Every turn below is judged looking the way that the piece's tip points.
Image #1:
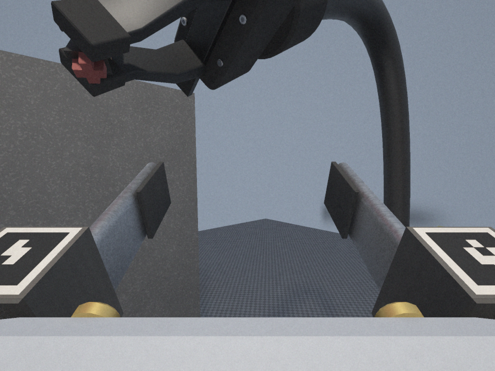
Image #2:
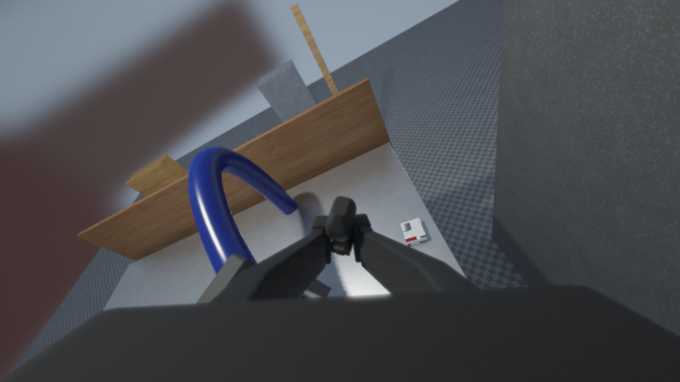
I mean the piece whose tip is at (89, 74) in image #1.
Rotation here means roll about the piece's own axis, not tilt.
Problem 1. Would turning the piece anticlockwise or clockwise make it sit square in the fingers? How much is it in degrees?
Anticlockwise, 16 degrees
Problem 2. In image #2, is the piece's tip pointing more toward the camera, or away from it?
Away
